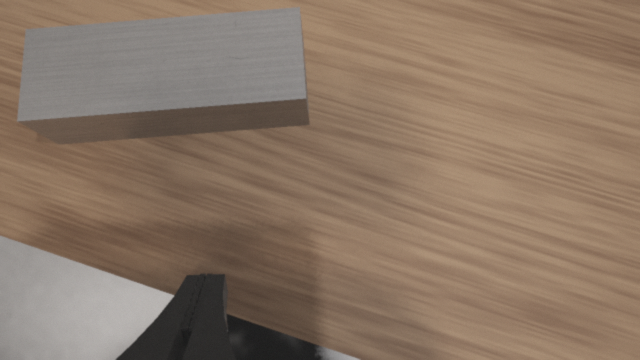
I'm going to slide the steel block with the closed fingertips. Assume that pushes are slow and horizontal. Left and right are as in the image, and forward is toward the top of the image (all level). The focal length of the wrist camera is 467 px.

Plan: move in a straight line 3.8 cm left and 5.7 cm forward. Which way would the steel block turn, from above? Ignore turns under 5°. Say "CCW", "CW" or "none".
CW

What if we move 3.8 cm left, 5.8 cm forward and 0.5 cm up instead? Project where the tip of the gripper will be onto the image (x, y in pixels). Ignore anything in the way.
[66, 44]
